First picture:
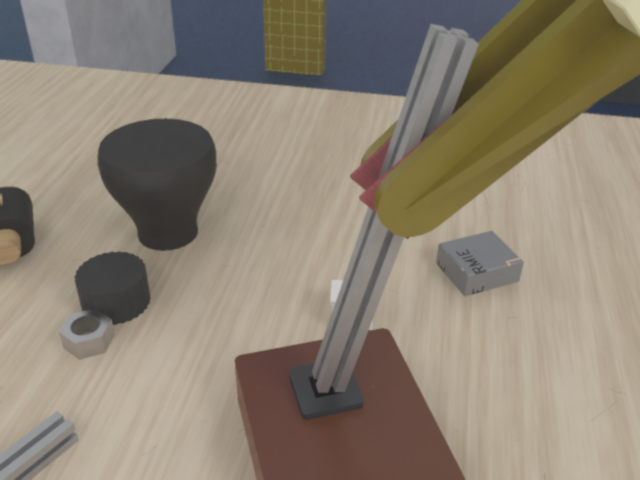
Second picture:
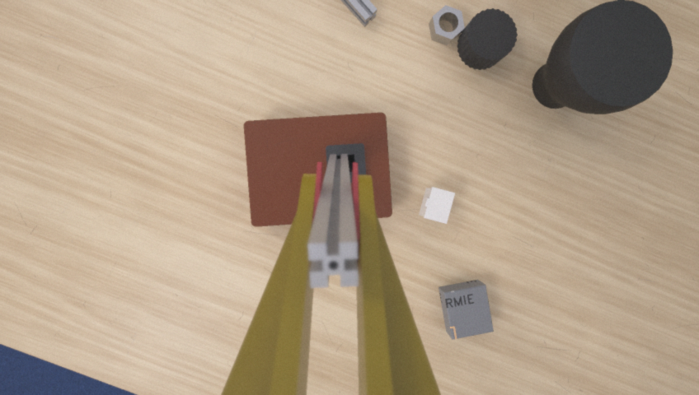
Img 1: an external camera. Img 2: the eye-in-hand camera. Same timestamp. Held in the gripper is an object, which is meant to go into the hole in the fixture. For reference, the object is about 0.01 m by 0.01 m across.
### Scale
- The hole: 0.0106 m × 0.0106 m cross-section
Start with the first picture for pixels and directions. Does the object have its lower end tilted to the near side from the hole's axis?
yes
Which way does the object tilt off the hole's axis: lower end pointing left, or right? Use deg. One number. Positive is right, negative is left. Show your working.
Lower end at (328, 381)
50 mm back along its center line: (367, 274)
If it were straight, that would be at (331, 274)
The difference has a component of 35.9 px right
At about 3.11 px/mm, that's 35.9 / 3.11 = 11.5 mm
Its upper end leans asin(11.5 / 50) = 13° that way, so its lower end points left
Final answer: -13
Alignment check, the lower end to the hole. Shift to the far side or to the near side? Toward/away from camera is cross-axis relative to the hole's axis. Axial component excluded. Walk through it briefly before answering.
Lower end at (328, 381), hole at (325, 384)
Gap along the axis ≈ 6.3 mm
Pushed straight in, it lands at (327, 393)
Its miss has a component of 8.7 px to the near side
Scale that way ≈ 2.08 px/mm
Offset = 8.7 / 2.08 = 4.2 mm
Final answer: far side
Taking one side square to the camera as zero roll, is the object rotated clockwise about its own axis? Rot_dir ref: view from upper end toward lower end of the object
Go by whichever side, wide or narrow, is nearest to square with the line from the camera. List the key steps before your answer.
Across its lower end, its midline runs from (315, 381) to (341, 381)
Square to the camera, that would run from (315, 376) to (341, 386)
So it's rolled about 29° counterclockwise
Final answer: no
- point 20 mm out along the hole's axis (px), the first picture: (326, 346)
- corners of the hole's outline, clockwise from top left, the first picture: (308, 377), (335, 371), (343, 392), (315, 398)
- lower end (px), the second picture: (339, 162)
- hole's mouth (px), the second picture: (346, 163)
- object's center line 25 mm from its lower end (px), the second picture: (338, 170)
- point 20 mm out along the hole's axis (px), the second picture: (346, 160)
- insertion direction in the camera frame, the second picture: [-0.03, -0.03, 1.00]
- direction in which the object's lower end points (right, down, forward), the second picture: [-0.02, -0.26, 0.96]
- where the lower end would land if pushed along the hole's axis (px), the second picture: (339, 163)
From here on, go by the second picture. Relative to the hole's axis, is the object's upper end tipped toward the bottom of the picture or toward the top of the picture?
down
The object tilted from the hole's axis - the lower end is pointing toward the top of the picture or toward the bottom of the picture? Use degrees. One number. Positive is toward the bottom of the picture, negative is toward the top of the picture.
-14
